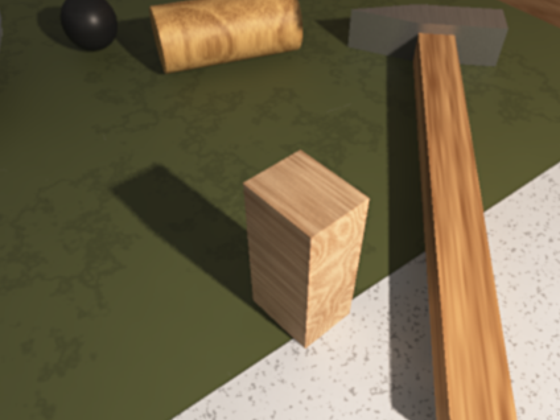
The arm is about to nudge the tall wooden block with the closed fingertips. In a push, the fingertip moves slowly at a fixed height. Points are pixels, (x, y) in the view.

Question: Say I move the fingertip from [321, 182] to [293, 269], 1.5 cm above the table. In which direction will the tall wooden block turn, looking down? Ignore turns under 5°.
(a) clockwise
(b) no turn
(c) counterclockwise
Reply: c

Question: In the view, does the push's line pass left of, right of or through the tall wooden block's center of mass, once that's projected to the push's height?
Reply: Left of it

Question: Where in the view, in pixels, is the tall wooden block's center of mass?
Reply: [303, 256]

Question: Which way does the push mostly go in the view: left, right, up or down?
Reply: down
